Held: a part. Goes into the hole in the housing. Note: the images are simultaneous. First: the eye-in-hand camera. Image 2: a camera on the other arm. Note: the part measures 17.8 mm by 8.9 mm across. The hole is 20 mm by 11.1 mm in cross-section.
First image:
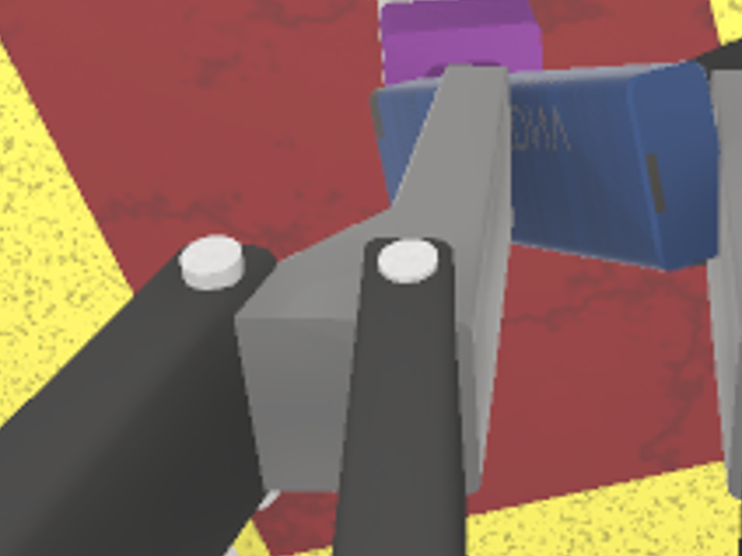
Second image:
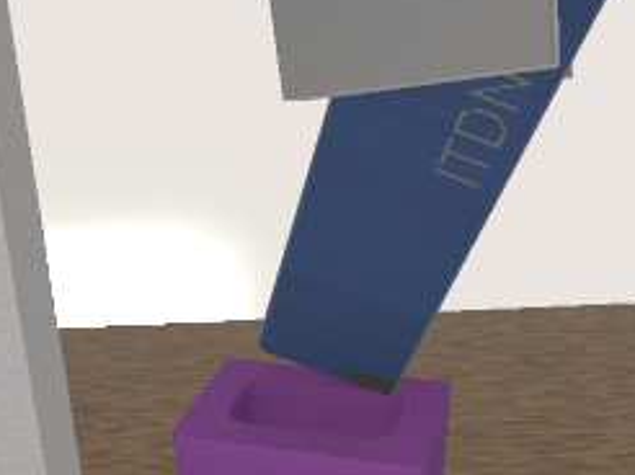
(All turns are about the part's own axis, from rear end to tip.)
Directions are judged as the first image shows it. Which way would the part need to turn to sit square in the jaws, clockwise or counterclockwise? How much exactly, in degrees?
clockwise, 14°
